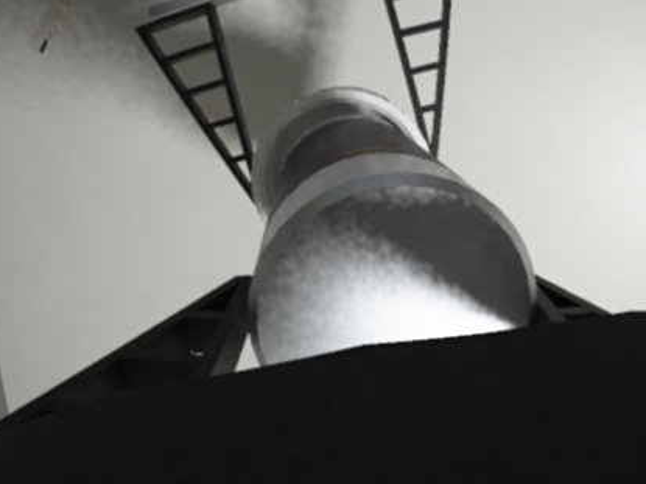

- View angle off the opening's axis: 12°
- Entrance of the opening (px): (341, 181)
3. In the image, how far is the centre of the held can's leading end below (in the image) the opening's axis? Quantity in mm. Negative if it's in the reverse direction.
0.9
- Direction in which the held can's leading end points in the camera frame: [-0.07, -0.22, 0.97]
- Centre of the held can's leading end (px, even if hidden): (352, 187)
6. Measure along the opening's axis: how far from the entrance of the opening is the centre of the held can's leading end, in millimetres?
Hard to tell from nearly end-on: roughly 0 to 18 mm. A side view would settle it.
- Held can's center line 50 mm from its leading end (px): (365, 225)
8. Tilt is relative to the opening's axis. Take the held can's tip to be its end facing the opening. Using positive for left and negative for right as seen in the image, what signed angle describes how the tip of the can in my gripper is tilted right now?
4°
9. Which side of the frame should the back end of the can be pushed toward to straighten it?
Left
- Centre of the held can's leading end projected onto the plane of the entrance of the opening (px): (352, 184)
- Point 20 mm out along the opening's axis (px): (340, 193)
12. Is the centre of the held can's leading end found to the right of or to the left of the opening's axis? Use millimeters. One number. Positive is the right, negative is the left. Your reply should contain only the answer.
4.1
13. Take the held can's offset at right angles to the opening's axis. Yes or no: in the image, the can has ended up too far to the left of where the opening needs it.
No
